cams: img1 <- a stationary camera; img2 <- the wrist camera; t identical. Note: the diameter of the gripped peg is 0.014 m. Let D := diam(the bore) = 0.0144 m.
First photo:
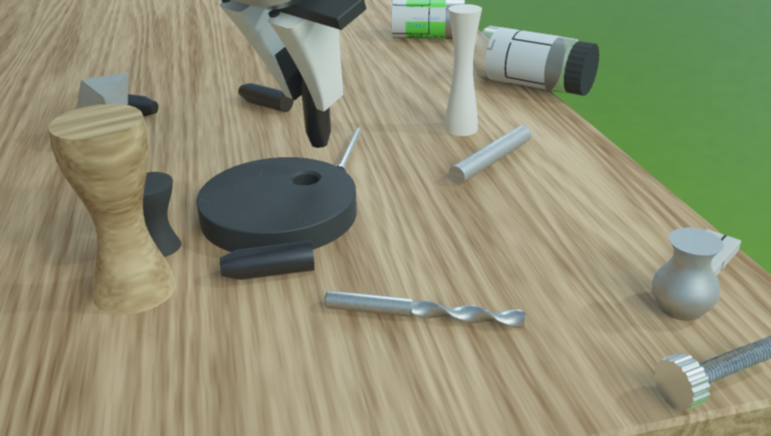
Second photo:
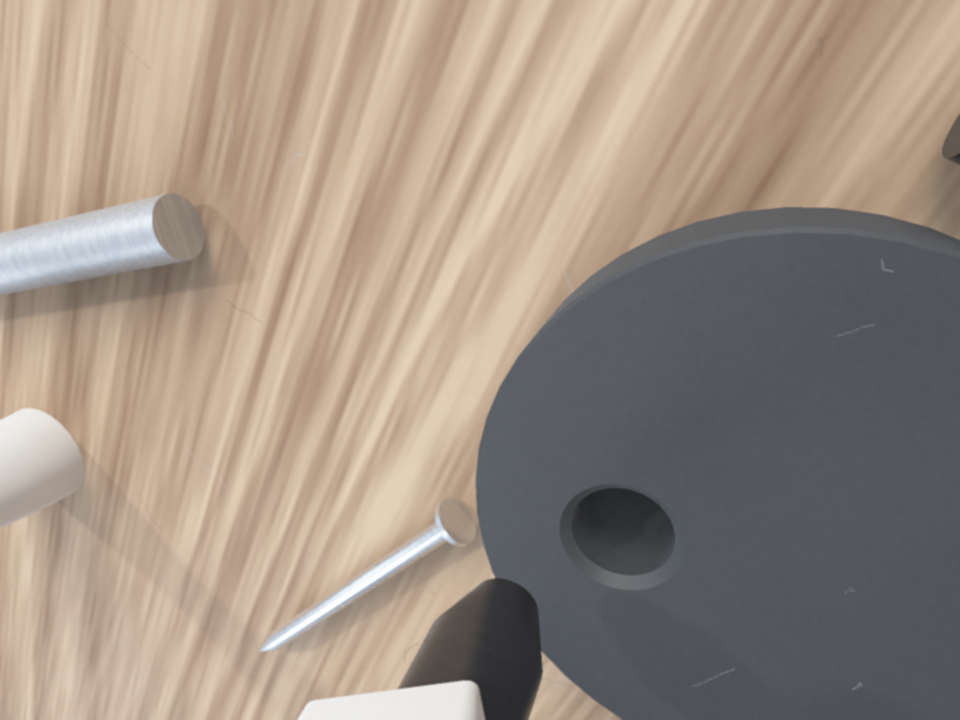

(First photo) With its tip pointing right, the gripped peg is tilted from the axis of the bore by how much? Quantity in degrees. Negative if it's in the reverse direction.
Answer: 1

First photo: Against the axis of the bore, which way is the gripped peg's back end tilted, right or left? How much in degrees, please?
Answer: Left, 1°

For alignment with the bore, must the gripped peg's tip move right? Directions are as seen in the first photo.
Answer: No

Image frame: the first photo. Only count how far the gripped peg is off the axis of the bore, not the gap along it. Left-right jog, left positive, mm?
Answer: 9 mm

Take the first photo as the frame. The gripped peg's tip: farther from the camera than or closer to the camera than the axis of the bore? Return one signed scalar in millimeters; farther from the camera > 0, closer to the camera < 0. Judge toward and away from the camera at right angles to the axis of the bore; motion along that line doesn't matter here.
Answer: 8

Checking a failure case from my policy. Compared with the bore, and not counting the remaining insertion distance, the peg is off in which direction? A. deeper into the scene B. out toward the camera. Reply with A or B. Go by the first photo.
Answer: A

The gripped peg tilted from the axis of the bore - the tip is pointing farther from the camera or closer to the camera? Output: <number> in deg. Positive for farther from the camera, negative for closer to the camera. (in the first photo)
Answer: -1
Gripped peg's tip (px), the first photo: x=319, y=144
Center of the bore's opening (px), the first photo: x=305, y=177
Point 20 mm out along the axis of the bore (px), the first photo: x=302, y=143
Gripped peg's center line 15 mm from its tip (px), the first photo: x=317, y=118
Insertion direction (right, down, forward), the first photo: [0.02, 0.86, 0.51]
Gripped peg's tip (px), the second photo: x=505, y=605
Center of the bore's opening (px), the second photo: x=620, y=538
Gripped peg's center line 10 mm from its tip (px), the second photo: x=479, y=666
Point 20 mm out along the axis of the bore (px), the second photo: x=593, y=641
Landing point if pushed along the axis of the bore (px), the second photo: x=536, y=537
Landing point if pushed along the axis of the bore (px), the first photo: x=321, y=169

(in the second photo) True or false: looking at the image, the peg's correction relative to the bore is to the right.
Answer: True

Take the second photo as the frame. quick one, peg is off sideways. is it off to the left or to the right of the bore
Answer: to the left
